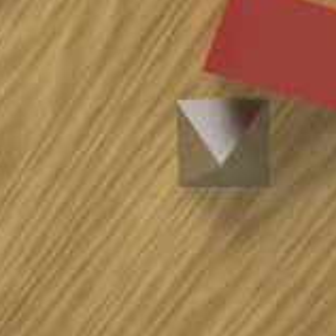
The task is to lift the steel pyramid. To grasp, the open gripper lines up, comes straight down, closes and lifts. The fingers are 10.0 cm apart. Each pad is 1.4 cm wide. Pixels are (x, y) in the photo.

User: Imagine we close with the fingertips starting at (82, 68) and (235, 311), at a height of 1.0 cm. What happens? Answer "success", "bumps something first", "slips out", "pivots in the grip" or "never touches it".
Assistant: never touches it
